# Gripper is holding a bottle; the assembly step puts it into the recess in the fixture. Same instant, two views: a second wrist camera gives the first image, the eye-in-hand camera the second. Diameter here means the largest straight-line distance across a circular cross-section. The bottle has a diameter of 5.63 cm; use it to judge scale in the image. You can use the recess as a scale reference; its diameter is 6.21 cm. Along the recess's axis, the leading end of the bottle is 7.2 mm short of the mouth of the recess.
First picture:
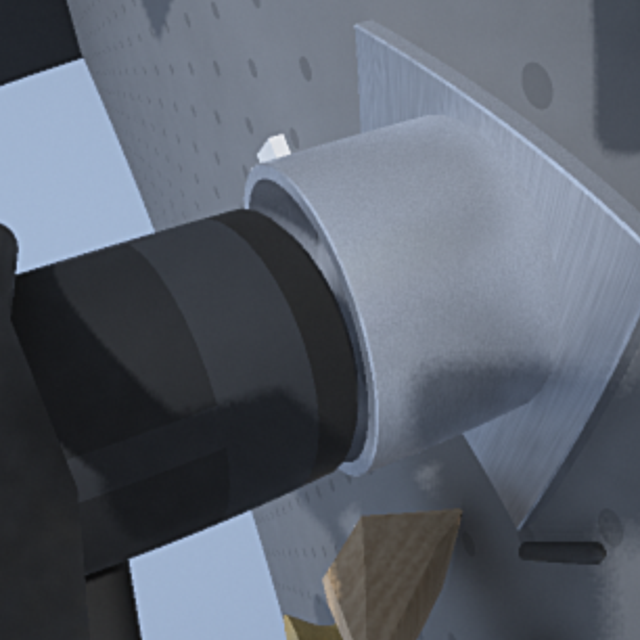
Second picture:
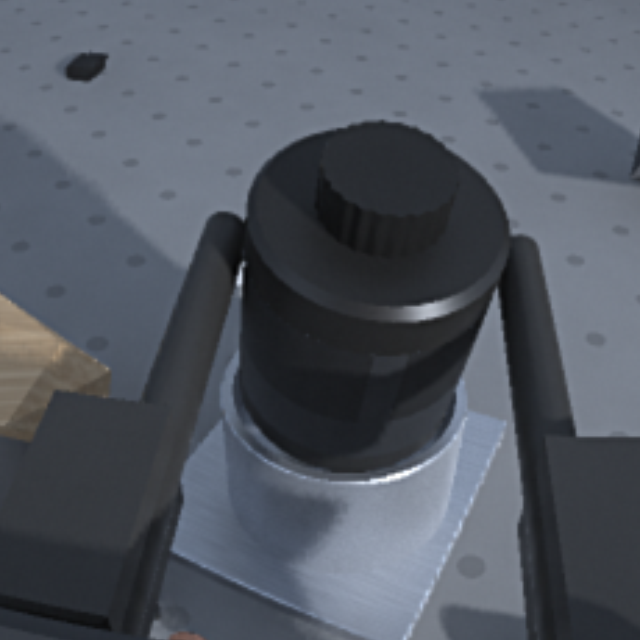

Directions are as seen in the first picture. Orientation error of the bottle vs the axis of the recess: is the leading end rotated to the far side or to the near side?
far side
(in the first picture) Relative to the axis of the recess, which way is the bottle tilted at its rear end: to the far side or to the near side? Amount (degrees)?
near side, 14°
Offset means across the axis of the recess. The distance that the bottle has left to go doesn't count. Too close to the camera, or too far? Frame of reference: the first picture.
Too close.
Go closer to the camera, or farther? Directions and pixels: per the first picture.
Farther.
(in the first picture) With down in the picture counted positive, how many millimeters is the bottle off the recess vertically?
2.5 mm
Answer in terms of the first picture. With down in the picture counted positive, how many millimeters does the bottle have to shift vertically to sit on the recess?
-2.5 mm
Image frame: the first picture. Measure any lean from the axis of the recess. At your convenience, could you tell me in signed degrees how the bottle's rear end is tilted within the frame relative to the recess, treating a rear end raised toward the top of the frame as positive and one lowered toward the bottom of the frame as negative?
-2°
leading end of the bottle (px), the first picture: (279, 342)
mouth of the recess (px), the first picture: (302, 322)
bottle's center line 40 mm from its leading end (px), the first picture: (95, 409)
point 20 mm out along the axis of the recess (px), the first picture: (214, 351)
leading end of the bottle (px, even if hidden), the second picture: (344, 382)
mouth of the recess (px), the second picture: (344, 388)
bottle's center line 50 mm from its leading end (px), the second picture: (370, 261)
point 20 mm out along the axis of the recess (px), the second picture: (348, 334)
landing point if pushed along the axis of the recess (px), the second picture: (343, 401)
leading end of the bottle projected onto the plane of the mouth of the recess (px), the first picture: (311, 331)
